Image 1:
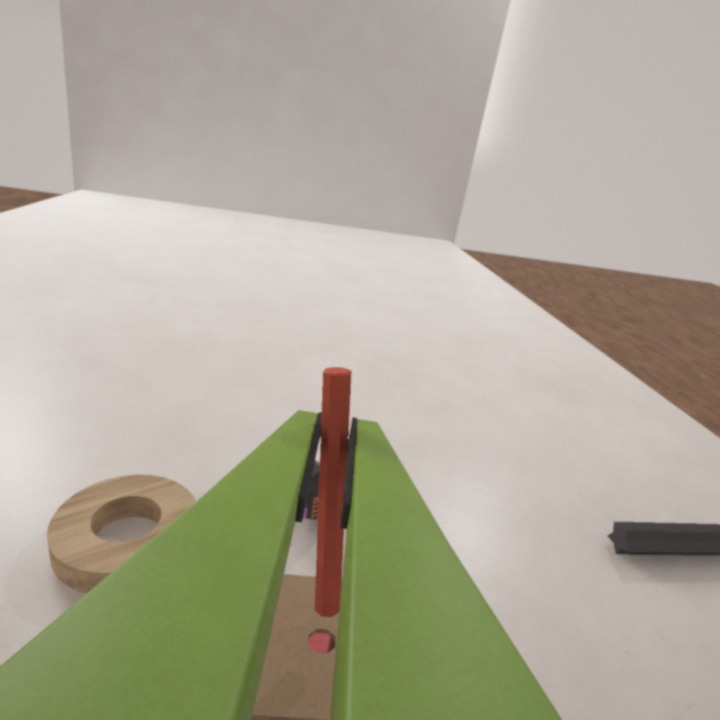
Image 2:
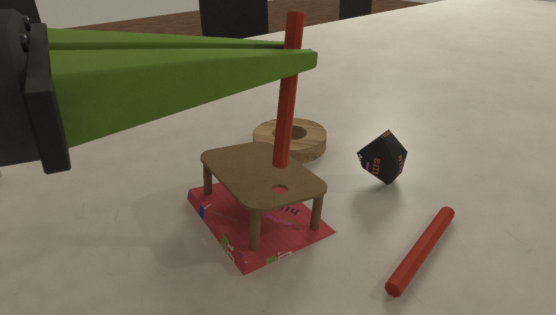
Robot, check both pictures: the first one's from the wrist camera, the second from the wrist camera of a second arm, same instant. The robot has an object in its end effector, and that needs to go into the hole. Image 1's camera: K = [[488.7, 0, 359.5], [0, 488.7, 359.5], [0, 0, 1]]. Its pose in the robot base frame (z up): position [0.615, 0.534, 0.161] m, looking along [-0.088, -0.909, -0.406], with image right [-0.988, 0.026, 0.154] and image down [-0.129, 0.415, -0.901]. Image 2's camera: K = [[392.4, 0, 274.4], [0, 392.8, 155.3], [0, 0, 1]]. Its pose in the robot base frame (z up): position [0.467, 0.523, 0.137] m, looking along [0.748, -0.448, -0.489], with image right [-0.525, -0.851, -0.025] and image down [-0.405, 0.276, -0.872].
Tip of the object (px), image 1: [327, 609]
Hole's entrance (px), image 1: [322, 640]
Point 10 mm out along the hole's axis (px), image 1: [326, 613]
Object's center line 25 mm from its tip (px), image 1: [330, 529]
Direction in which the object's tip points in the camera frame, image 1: [-0.05, 0.97, 0.22]
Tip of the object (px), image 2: [279, 166]
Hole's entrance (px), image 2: [279, 188]
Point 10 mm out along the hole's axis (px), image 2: [281, 170]
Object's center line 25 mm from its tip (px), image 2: [285, 114]
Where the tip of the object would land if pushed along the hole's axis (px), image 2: [277, 189]
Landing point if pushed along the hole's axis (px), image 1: [321, 644]
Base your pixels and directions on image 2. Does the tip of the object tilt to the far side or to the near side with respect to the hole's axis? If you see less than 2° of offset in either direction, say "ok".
Near side
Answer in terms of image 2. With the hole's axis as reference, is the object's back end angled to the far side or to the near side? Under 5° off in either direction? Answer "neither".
Far side
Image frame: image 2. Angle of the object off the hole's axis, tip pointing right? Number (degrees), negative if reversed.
-1
